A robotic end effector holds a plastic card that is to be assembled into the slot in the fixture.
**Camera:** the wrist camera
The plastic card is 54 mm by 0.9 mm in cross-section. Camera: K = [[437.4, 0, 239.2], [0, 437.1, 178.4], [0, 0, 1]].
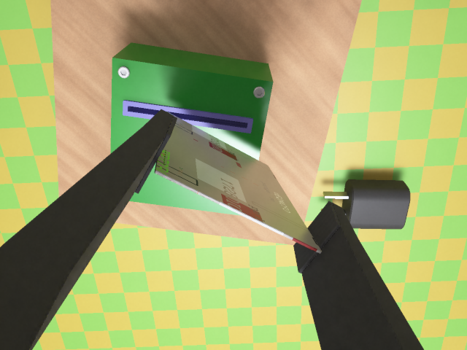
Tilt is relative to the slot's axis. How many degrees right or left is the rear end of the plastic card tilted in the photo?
5° right.

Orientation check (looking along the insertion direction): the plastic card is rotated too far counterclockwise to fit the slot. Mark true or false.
False

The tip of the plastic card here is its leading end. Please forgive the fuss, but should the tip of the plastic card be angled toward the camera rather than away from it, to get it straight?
Yes

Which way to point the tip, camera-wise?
Toward the camera.

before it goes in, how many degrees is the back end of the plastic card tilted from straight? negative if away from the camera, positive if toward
+9°

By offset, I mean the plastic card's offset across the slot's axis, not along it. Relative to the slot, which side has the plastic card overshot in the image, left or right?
Right

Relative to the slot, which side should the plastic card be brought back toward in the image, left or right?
Left

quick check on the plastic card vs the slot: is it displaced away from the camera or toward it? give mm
away from the camera, 5.5 mm

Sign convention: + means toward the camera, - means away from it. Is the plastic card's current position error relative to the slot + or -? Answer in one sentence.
The error is -.
